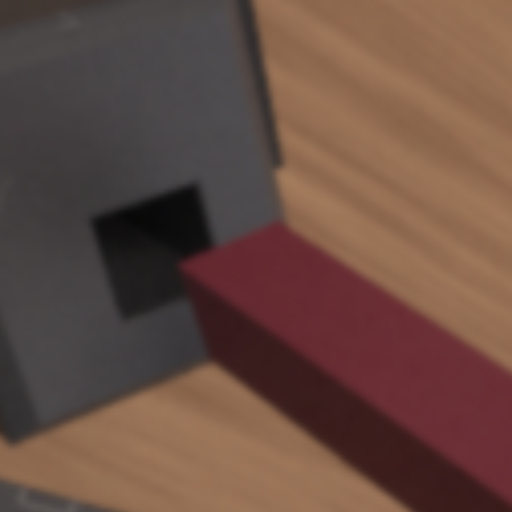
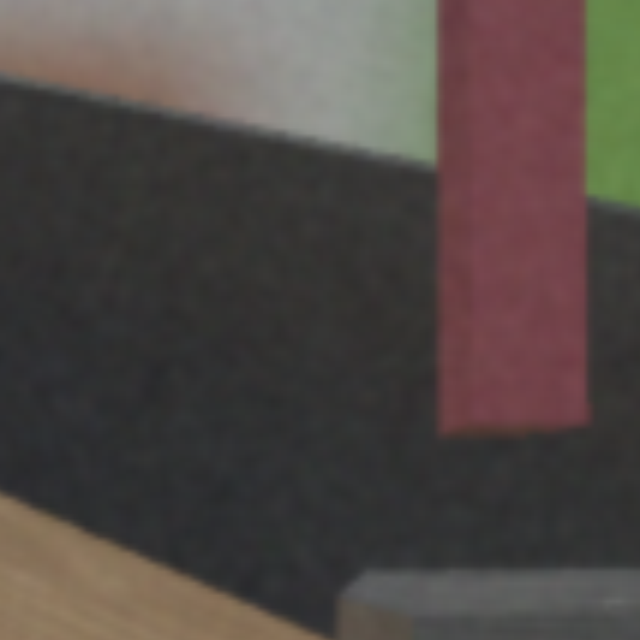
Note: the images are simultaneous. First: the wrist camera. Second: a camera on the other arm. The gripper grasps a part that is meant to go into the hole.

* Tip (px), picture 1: [243, 290]
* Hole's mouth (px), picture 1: [160, 253]
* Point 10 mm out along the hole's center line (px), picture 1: [218, 291]
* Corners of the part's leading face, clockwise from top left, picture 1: [177, 264], [278, 220], [304, 314], [209, 360]
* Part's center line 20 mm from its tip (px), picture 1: [378, 385]
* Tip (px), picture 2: [512, 428]
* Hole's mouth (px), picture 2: [523, 572]
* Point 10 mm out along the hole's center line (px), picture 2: [524, 457]
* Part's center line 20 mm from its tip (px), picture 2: [510, 192]
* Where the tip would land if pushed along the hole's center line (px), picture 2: [510, 573]
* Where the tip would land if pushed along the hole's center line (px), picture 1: [171, 244]

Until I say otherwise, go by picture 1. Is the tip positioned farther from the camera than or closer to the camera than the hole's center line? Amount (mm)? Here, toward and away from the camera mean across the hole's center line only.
0 mm

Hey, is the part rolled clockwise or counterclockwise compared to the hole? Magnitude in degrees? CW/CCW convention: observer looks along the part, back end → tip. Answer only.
4° counterclockwise

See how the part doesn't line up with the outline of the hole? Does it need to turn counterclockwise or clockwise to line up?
clockwise

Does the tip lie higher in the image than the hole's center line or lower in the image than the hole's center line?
Higher

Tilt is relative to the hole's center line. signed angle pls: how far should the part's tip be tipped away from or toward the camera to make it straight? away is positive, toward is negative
+2°

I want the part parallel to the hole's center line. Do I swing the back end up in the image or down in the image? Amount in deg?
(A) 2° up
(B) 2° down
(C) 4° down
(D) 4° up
A
